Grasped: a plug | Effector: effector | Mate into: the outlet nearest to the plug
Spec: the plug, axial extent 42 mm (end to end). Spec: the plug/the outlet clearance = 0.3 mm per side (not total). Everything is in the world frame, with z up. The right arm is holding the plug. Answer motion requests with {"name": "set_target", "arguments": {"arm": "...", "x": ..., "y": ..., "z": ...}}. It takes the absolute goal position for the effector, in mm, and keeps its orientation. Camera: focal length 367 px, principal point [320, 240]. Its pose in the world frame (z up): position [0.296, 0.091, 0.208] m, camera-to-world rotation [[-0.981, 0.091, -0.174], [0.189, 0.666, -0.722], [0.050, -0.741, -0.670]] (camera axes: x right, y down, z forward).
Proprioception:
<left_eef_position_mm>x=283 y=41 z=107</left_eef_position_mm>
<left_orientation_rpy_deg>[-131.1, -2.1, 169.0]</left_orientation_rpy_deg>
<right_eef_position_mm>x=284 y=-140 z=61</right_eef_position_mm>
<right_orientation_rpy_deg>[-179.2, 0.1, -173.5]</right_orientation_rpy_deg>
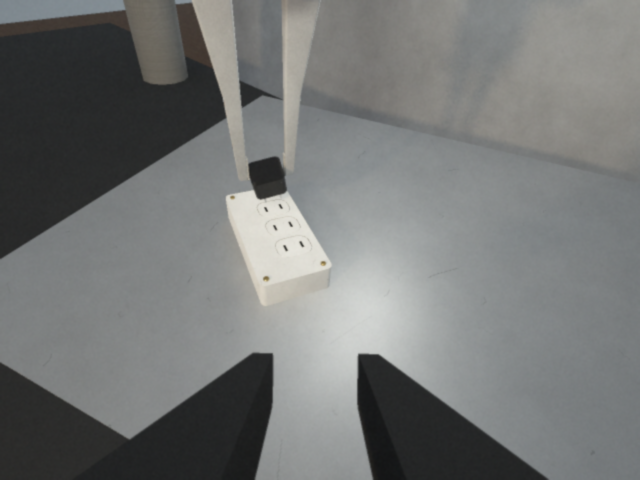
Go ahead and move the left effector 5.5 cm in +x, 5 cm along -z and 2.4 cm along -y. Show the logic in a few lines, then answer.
Now at x=283 y=41 z=107
Move by x=55 y=-24 z=-50
x: 283 + 55 = 338
y: 41 - 24 = 17
z: 107 - 50 = 57
Answer: {"name": "set_target", "arguments": {"arm": "left", "x": 338, "y": 17, "z": 57}}
